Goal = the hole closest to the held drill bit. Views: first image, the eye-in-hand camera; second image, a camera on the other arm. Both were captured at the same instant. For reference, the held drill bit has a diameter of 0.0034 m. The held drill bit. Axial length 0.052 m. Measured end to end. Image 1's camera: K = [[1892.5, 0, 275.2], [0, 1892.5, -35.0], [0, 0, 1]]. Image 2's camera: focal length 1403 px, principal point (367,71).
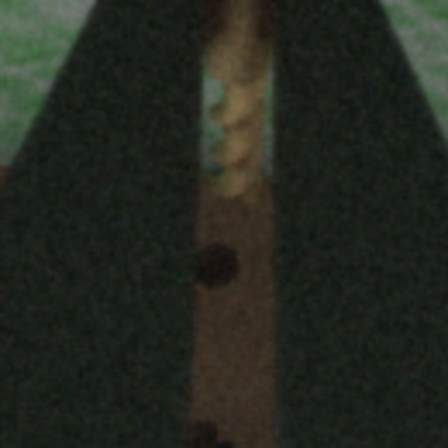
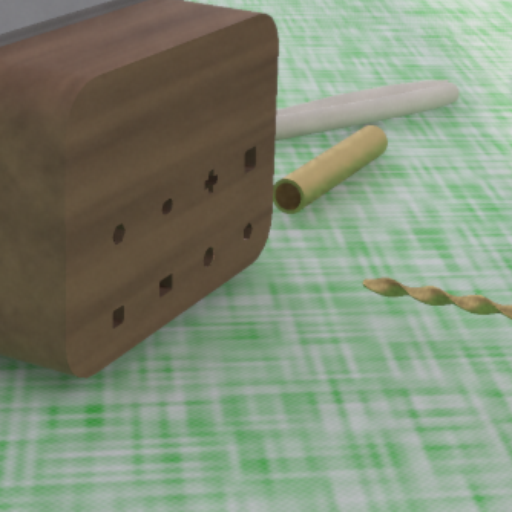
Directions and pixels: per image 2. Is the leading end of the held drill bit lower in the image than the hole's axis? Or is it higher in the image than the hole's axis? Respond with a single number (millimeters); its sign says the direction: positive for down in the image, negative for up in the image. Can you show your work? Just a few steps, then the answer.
Leading end at (366,283), hole at (209,257)
Gap along the axis ≈ 33.5 mm
Pushed straight in, it lands at (204,245)
Its miss has a component of 10.8 px up in the image
Scale that way ≈ 5.31 px/mm
Offset = 10.8 / 5.31 = 2.0 mm
=> -2.0
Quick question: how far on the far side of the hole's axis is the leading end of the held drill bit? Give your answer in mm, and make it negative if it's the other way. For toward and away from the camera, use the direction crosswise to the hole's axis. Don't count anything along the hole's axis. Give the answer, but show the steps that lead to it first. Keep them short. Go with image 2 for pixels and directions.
Image 2: leading end at (366,283), hole at (209,257)
Image 1: leading end at (235,189), hole at (216,265)
Let g be the gap along the axis, d the offset away from image 2's camera, and s the offset downward in image 2
s ≈ -2.0 mm
In image 2 it looks 28.5 mm out along the axis: 0.89 g + 0.46 d = 28.5
In image 1 it looks 1.4 mm across the axis (right is positive): -0.86 d + 0.51 s = 1.4
Solving: g = 33.5 mm, d = -2.8 mm
=> -2.8
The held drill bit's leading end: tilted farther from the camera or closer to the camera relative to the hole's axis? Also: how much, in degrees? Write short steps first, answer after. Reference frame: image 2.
Leading end at (366,283)
20 mm back along its center line: (470,303)
If it were straight, that would be at (470,307)
The difference has a component of 0.7 px closer to the camera
At about 1.65 px/mm, that's 0.7 / 1.65 = 0.4 mm
Its back end leans asin(0.4 / 20) = 1° that way, so its leading end points farther from the camera
=> 1 degree farther
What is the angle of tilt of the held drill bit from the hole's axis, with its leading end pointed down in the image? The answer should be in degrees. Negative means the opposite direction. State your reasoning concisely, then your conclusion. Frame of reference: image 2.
Leading end at (366,283)
20 mm back along its center line: (470,303)
If it were straight, that would be at (470,307)
The difference has a component of 4.1 px up in the image
At about 5.78 px/mm, that's 4.1 / 5.78 = 0.7 mm
Its back end leans asin(0.7 / 20) = 2° that way, so its leading end points down in the image
=> 2
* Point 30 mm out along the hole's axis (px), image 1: (214,159)
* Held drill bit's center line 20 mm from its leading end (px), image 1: (237,104)
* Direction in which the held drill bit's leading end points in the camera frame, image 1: [-0.02, 0.35, 0.94]
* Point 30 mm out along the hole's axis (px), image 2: (351,291)
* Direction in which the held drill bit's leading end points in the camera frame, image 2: [-0.91, -0.12, 0.40]
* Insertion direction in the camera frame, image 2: [-0.91, -0.16, 0.38]
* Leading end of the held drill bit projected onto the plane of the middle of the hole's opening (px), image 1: (234,302)
